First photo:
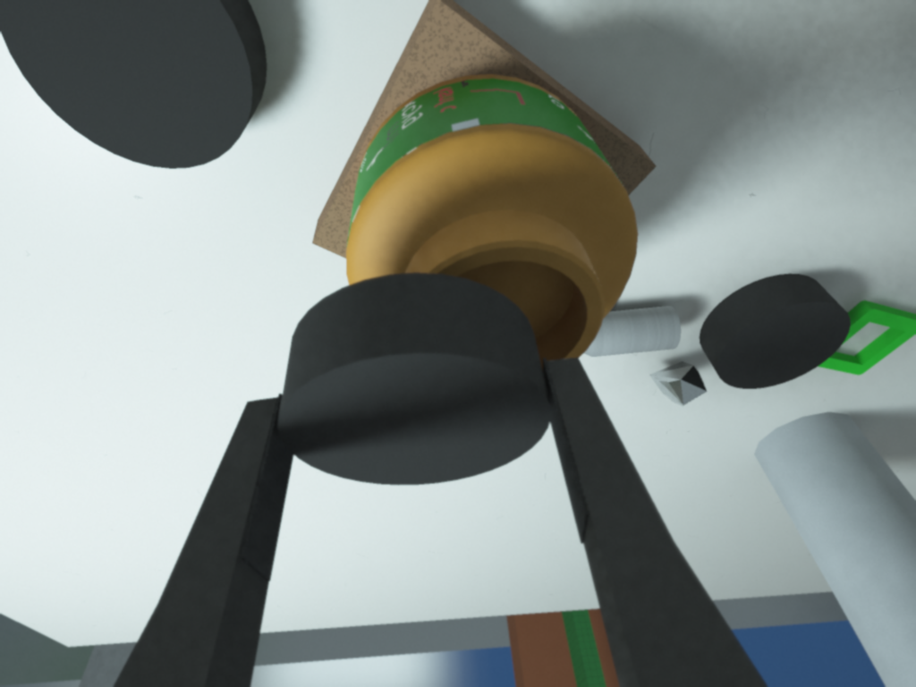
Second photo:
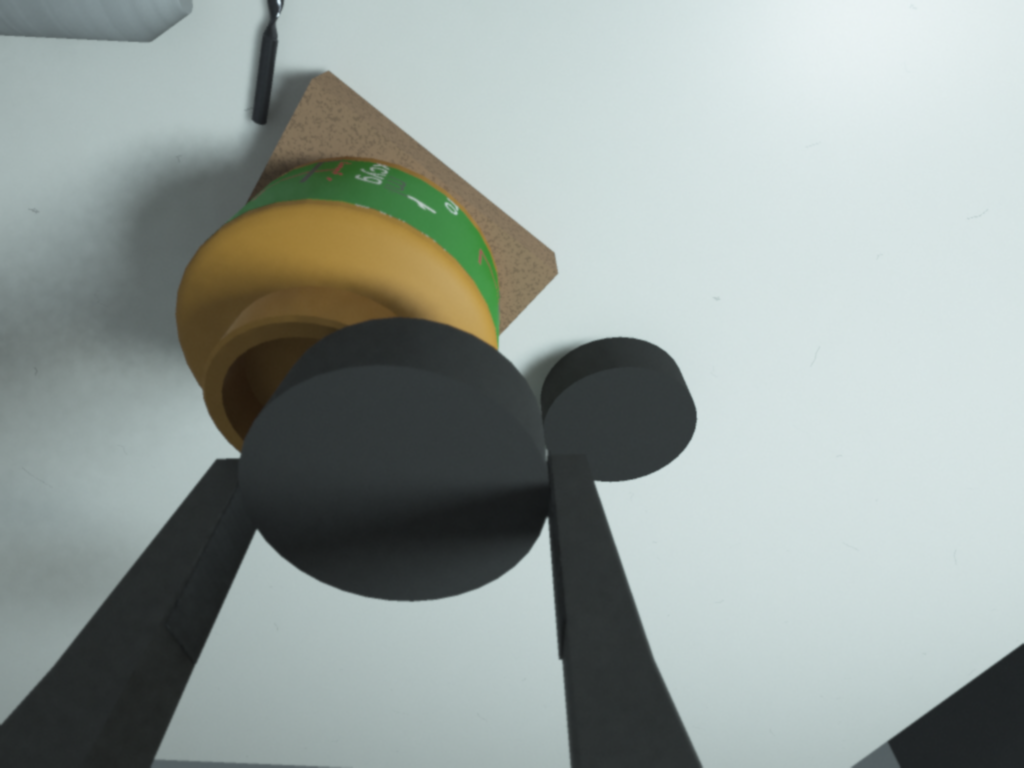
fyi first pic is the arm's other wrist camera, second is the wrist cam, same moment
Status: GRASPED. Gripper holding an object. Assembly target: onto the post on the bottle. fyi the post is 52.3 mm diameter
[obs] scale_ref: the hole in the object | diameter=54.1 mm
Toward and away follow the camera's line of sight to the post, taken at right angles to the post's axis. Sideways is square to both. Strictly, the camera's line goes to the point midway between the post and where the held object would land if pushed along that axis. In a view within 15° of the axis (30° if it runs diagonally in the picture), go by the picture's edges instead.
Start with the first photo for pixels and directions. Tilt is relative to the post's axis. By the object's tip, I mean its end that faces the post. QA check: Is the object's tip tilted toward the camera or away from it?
The tip is tilted 7° toward the camera.
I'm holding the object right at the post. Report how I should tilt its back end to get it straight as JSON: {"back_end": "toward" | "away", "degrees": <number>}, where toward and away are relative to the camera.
{"back_end": "toward", "degrees": 7}
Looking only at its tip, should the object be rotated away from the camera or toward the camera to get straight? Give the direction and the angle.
Away from the camera, 7°
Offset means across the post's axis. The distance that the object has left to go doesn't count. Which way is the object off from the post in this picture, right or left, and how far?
Left, 22.8 mm
